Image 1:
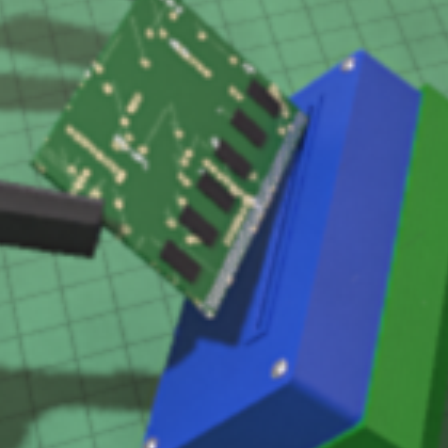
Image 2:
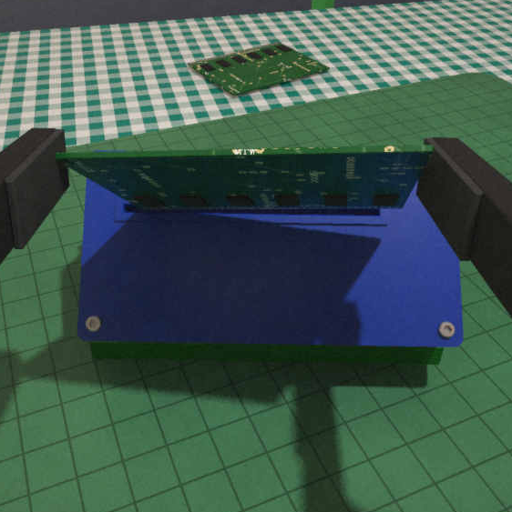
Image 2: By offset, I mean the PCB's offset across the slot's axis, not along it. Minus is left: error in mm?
4.9 mm
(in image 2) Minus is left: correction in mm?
-4.9 mm
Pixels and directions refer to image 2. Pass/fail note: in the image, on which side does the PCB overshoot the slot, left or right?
Right
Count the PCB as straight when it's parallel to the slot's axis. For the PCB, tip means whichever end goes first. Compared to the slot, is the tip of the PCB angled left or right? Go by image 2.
Right.
